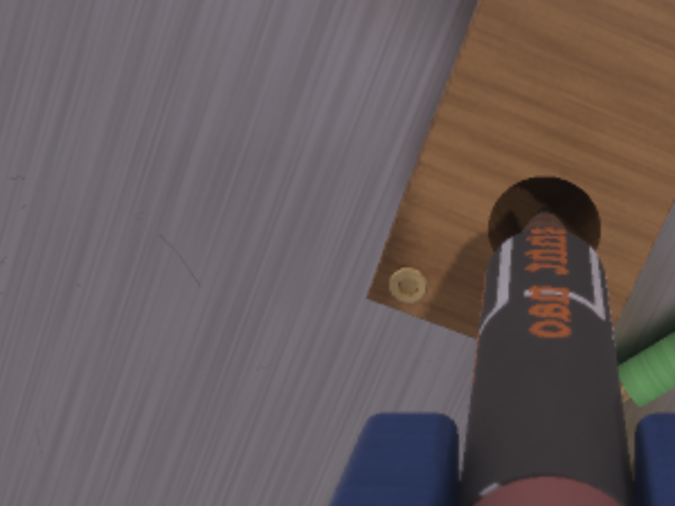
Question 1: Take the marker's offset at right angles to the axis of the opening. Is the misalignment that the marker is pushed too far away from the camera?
No
